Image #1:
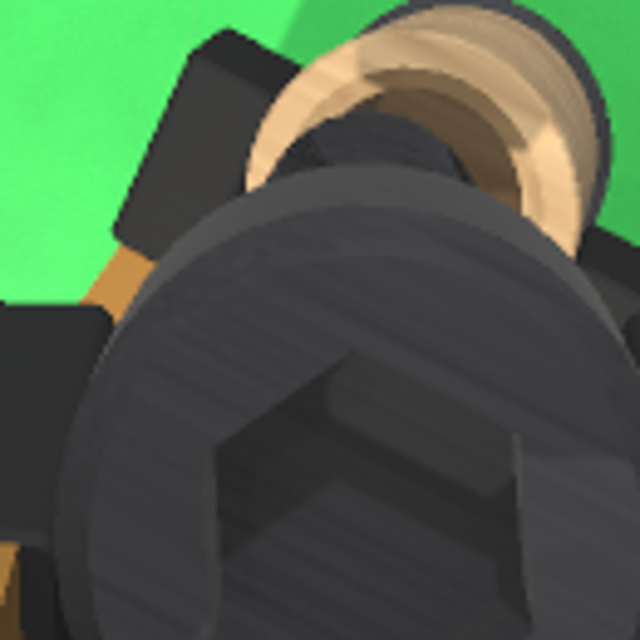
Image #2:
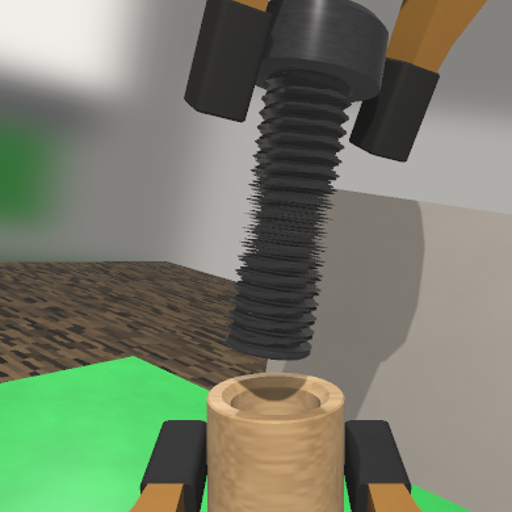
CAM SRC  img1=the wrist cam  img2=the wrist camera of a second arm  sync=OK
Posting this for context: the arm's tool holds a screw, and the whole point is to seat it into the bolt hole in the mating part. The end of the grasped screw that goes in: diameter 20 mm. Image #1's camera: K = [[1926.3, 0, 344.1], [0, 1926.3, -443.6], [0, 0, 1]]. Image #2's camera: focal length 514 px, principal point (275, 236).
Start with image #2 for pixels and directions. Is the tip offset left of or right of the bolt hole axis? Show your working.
Tip at (267, 348), bolt hole at (275, 393)
Gap along the axis ≈ 10.7 mm
Pushed straight in, it lands at (267, 395)
Its miss has a component of 8.2 px left
Scale that way ≈ 4.45 px/mm
Offset = 8.2 / 4.45 = 1.8 mm
Answer: Left
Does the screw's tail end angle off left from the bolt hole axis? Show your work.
Tip at (267, 348)
50 mm back along its center line: (302, 125)
If it were straight, that would be at (267, 121)
The difference has a component of 35.5 px right
At about 4.56 px/mm, that's 35.5 / 4.56 = 7.8 mm
Its tail end leans asin(7.8 / 50) = 9° that way, so its tip points left
Answer: No
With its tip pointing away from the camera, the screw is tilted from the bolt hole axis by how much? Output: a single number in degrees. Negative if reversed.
-2
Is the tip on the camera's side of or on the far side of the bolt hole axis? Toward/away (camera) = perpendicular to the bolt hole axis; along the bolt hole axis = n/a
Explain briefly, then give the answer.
Tip at (267, 348), bolt hole at (275, 393)
Gap along the axis ≈ 10.7 mm
Pushed straight in, it lands at (267, 395)
Its miss has a component of 1.7 px towards the camera
Scale that way ≈ 1.6 px/mm
Offset = 1.7 / 1.6 = 1.1 mm
Answer: Camera's side
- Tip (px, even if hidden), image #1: (368, 224)
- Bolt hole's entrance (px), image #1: (409, 204)
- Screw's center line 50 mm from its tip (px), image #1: (367, 400)
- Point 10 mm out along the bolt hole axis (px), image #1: (394, 222)
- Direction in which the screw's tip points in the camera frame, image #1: [0.01, 0.13, 0.99]
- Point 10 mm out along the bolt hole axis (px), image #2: (275, 349)
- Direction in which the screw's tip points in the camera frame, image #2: [-0.16, 0.99, 0.02]
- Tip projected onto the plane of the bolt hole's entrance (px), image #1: (386, 205)
